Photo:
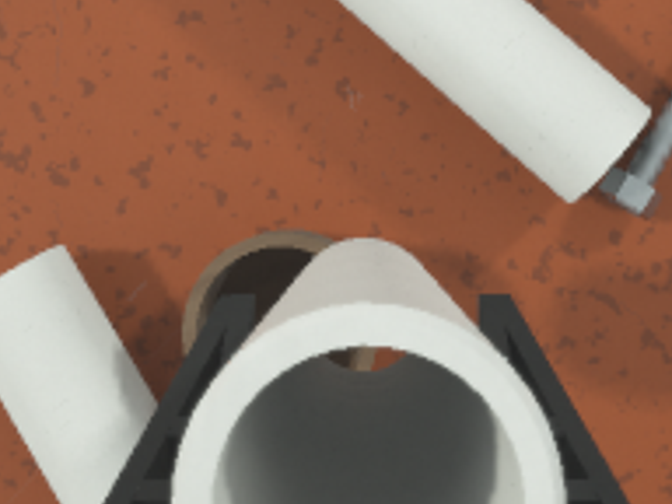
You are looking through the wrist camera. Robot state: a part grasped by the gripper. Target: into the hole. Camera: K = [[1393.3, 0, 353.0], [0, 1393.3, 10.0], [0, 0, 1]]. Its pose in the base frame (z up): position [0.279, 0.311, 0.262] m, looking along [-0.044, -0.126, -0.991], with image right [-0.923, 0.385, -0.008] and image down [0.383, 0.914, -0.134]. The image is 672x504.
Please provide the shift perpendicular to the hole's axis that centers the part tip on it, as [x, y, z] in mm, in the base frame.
[14.5, -1.2, 0.0]
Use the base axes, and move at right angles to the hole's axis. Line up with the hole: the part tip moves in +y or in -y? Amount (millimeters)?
-y, 1.2 mm
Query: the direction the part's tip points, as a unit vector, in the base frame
[0.00, 0.00, -1.00]
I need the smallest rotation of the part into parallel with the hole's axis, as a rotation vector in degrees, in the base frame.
[0, 0, 0]
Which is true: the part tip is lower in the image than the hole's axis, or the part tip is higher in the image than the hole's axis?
Higher
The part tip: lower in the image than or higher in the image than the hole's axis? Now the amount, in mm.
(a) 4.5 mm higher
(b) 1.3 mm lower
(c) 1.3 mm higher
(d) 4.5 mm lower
a
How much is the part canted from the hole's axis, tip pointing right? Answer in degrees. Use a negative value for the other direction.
0
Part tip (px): [364, 312]
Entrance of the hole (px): [280, 331]
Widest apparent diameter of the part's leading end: 149 px
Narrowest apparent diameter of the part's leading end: 145 px
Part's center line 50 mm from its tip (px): [365, 346]
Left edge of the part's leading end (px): [291, 311]
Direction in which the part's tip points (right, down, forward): [0.01, 0.13, 0.99]
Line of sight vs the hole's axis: 6°
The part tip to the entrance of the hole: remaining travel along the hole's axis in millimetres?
Can't tell exactly from nearly end-on: about 4 to 29 mm. A look from the side would settle it.
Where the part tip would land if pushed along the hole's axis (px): [364, 303]
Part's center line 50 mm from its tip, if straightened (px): [364, 346]
